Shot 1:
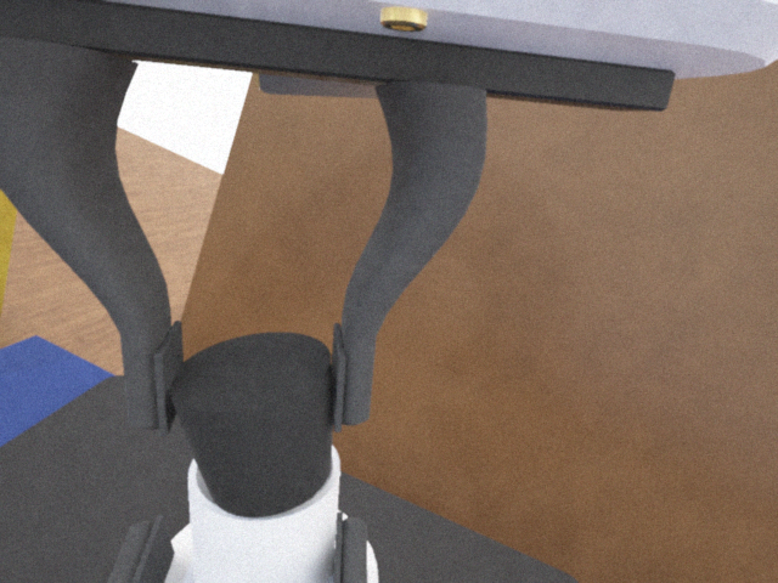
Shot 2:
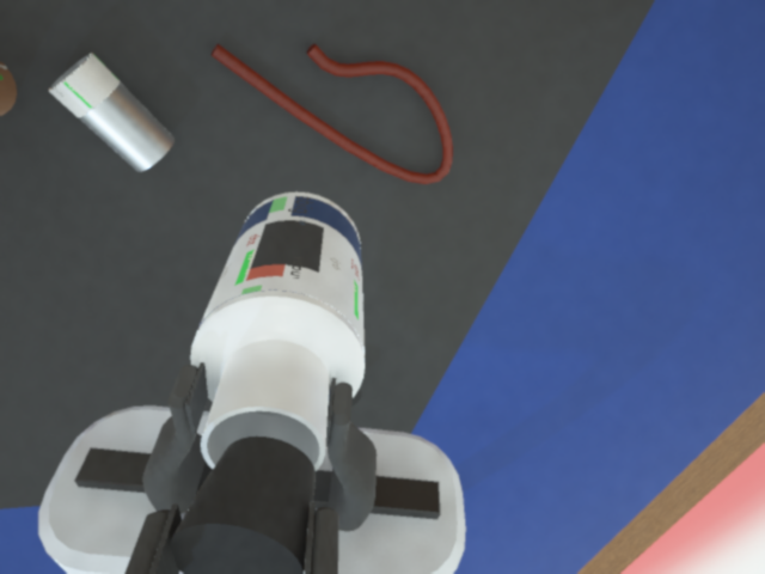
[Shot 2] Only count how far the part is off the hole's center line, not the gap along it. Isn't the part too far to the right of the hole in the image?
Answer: Yes
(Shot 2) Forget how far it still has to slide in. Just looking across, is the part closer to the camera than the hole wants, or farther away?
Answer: farther away
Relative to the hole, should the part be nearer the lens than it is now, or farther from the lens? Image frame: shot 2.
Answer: Nearer
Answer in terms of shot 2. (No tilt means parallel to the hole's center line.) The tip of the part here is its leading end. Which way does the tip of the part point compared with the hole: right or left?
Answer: Right
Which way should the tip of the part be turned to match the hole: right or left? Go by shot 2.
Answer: Left
